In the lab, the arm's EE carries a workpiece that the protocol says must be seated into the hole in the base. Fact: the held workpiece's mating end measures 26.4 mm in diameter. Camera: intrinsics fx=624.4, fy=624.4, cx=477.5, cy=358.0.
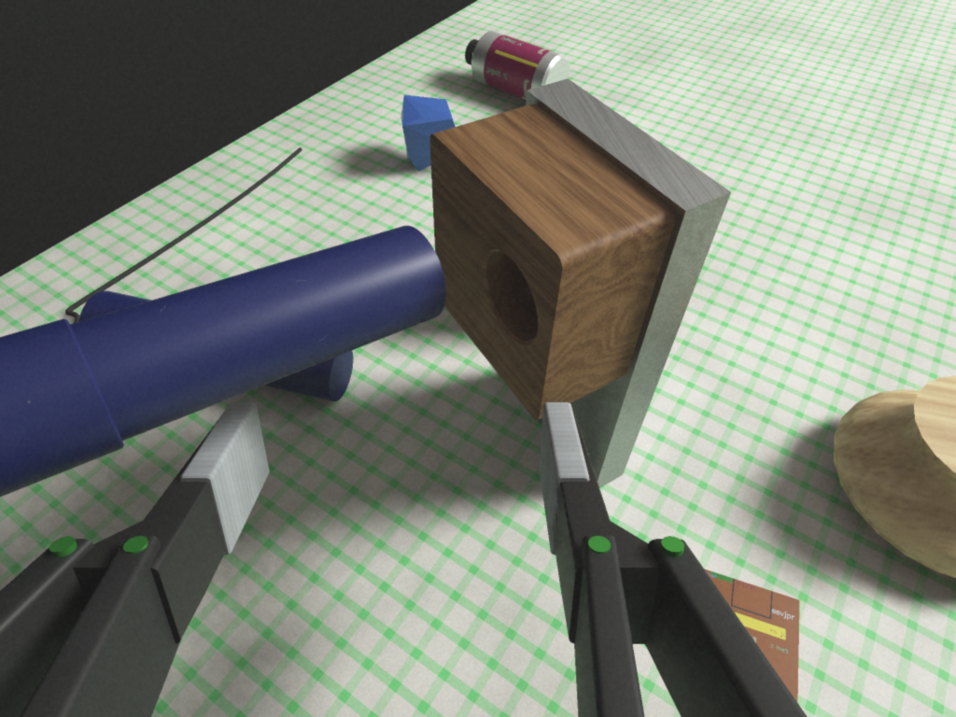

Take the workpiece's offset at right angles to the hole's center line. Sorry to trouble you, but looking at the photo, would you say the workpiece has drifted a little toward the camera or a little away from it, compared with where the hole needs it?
away
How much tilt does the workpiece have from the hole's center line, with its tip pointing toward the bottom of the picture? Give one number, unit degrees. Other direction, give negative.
1
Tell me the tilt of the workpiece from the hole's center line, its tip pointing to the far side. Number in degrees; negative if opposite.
10
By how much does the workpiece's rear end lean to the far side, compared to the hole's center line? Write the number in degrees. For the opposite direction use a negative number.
-10
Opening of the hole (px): (508, 298)
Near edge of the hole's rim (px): (529, 292)
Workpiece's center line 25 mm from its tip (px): (336, 300)
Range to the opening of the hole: 17.8 cm
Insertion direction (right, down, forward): [0.86, -0.39, 0.34]
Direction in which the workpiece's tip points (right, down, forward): [0.79, -0.36, 0.50]
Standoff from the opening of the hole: 20.8 mm
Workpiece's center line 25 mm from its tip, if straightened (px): (333, 305)
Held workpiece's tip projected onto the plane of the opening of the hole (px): (482, 248)
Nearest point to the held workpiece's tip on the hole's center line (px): (444, 325)
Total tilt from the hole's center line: 10 degrees
